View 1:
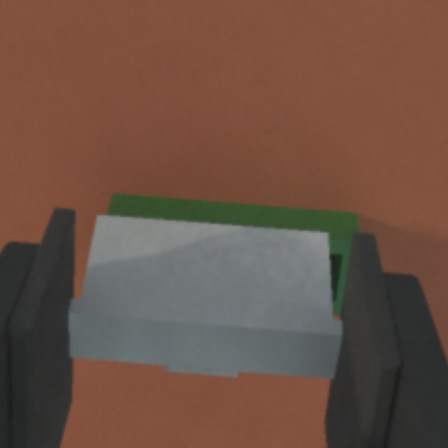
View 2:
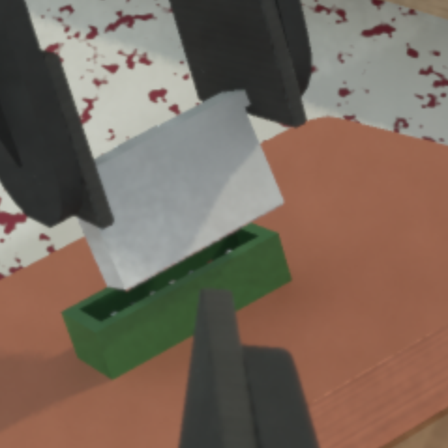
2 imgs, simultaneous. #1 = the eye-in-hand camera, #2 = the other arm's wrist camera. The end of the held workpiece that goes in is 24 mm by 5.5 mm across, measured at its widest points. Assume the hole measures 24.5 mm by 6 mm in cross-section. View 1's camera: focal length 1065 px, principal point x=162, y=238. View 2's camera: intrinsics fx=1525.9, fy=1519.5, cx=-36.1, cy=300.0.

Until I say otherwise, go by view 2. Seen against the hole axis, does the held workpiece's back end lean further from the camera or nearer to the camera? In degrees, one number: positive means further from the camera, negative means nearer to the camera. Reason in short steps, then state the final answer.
Leading end at x=196, y=246
10 mm back along its center line: x=165, y=174
If it were straight, that would be at x=174, y=175
The difference has a component of 5.8 px further from the camera
At about 3.0 px/mm, that's 5.8 / 3.0 = 1.9 mm
Its back end leans asin(1.9 / 10) = 11° that way, so its leading end points nearer to the camera
=> 11
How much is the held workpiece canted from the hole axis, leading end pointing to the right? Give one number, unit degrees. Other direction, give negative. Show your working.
Leading end at x=196, y=246
10 mm back along its center line: x=165, y=174
If it were straight, that would be at x=174, y=175
The difference has a component of 7.9 px to the left
At about 8.21 px/mm, that's 7.9 / 8.21 = 1.0 mm
Its back end leans asin(1.0 / 10) = 6° that way, so its leading end points to the right
=> 6
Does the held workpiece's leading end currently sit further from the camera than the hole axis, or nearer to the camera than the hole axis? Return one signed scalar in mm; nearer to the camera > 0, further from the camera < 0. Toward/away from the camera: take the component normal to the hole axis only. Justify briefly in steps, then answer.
View 2: leading end at x=196, y=246, hole at x=169, y=272
View 1: leading end at x=210, y=242, hole at x=228, y=269
Let g be the gap along the axis, d the offset away from view 2's camera, and s the offset to the right in view 2
s ≈ 4.3 mm
In view 2 it looks 2.1 mm out along the axis: 0.9 g + 0.43 d - 0.01 s = 2.1
In view 1 it looks -2.8 mm out along the axis: 0.49 g + 0.78 d - 0.39 s = -2.8
Solving: g = 4.4 mm, d = -4.2 mm
=> 4.2
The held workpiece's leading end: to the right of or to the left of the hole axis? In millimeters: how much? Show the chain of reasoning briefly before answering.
Leading end at x=196, y=246, hole at x=169, y=272
Gap along the axis ≈ 4.2 mm
Pushed straight in, it lands at x=205, y=274
Its miss has a component of 34.3 px to the right
Scale that way ≈ 7.91 px/mm
Offset = 34.3 / 7.91 = 4.3 mm
=> 4.3 mm right
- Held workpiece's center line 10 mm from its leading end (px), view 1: x=205, y=307
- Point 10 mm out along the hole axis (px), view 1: x=226, y=316
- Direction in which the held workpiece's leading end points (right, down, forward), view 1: [0.08, -0.64, 0.76]
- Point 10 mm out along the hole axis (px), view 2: x=146, y=204
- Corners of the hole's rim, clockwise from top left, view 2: x=78, y=309, x=233, y=225, x=259, y=235, x=100, y=322
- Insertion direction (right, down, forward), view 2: [0.33, 0.85, 0.40]
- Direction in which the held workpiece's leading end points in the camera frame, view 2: [0.42, 0.89, 0.20]
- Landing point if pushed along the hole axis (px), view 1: x=212, y=224
